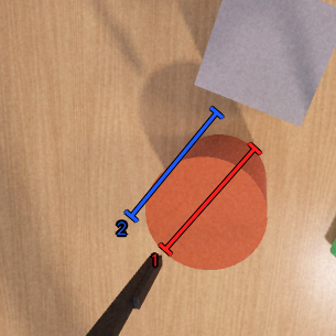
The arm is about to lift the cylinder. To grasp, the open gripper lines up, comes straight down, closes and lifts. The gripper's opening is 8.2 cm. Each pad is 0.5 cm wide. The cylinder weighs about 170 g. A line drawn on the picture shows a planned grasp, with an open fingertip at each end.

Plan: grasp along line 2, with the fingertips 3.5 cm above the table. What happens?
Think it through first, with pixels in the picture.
Open fingertips: (131, 216) and (216, 112)
Way in: clear.
The fingers overlap it by 2.5 cm from their tips.
They only catch its edge, so the first finger pushes it aside.
Answer: A finger catches its edge, and pushes it aside.
